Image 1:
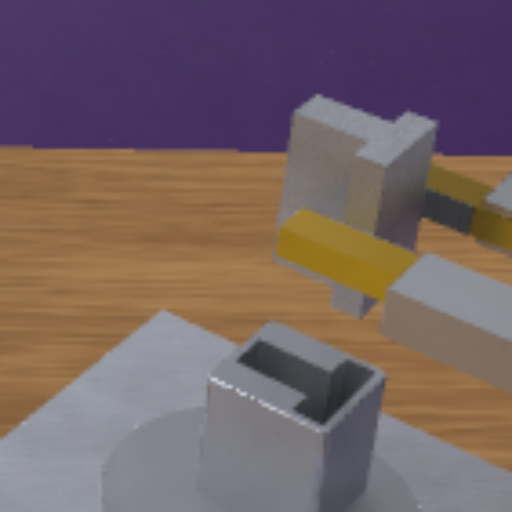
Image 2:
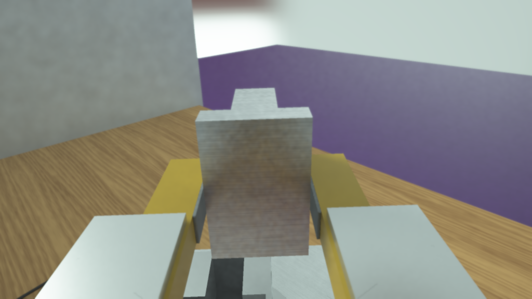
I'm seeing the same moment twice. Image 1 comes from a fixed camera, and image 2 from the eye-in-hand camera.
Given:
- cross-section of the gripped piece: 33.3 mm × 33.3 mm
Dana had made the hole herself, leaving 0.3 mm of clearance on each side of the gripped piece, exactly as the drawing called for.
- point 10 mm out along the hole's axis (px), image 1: (302, 345)
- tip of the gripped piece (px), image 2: (260, 226)
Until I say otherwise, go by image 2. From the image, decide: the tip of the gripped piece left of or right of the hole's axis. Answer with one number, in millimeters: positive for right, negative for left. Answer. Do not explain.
15.7
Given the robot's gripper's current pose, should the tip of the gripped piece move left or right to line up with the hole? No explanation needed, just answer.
left
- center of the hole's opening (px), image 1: (298, 373)
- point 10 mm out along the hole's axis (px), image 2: (223, 264)
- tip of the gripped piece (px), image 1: (334, 272)
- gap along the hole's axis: 27.7 mm
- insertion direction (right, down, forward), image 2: [0.03, 0.91, 0.42]
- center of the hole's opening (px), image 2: (225, 282)
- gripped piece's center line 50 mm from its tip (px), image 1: (357, 124)
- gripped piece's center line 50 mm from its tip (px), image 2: (254, 103)
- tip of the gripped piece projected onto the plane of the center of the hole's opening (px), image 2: (262, 279)
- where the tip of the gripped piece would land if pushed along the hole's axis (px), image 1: (321, 349)
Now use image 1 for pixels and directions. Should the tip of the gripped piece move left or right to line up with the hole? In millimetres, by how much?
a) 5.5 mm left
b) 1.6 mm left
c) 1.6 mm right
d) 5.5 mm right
a
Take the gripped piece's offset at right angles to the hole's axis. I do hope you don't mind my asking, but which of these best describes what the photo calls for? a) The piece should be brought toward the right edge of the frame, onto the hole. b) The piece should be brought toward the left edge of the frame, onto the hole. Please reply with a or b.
b
